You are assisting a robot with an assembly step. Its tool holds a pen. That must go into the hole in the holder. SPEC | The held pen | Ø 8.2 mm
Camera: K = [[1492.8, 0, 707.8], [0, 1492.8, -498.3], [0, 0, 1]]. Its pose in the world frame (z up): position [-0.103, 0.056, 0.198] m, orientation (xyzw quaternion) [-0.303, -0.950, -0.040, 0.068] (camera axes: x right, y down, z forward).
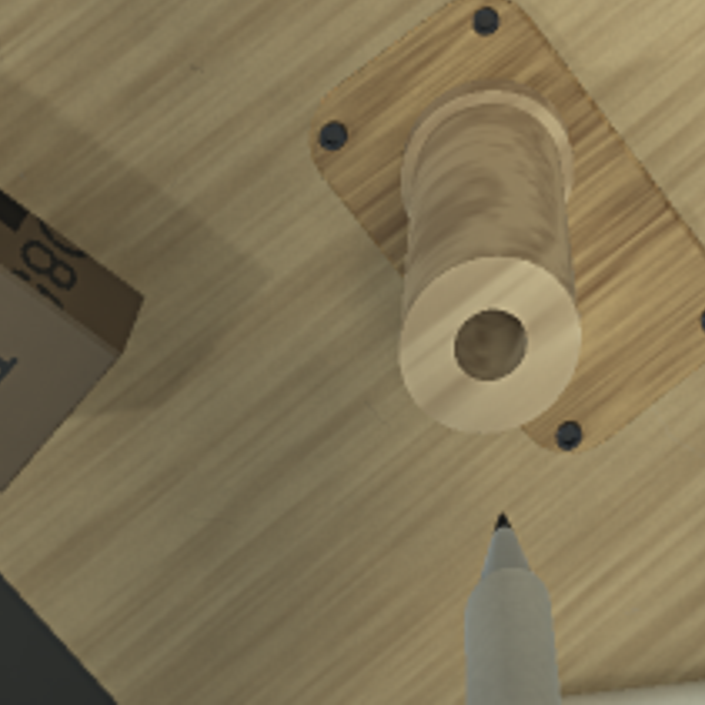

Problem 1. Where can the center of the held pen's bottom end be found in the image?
x=502, y=517

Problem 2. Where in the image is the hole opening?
x=490, y=345

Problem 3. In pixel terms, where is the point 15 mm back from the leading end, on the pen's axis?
x=507, y=612

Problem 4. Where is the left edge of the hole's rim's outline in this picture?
x=453, y=349

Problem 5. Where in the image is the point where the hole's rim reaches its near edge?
x=490, y=309

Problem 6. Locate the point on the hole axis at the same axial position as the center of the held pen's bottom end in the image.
x=493, y=518

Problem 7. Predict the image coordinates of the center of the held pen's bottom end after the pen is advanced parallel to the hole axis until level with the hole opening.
x=497, y=344

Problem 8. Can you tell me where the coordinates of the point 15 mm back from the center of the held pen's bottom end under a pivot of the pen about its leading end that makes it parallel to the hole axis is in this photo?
x=504, y=627

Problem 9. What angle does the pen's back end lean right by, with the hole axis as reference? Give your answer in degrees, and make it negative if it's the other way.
1

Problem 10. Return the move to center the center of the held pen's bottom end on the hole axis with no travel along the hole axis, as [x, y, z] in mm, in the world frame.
[0.8, -0.5, 0.0]

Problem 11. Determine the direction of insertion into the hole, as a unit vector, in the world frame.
[0.00, 0.00, -1.00]

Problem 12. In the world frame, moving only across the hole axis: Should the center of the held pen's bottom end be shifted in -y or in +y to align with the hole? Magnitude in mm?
0.5 mm -y

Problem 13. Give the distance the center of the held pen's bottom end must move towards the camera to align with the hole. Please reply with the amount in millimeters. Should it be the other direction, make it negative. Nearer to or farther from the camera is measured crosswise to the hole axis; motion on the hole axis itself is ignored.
0.0

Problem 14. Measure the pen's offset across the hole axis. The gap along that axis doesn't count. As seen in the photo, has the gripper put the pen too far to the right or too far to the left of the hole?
It has put it too far to the right.

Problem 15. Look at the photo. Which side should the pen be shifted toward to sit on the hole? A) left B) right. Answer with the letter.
A

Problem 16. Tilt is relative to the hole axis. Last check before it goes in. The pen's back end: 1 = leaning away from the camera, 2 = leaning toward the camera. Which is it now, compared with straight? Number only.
2
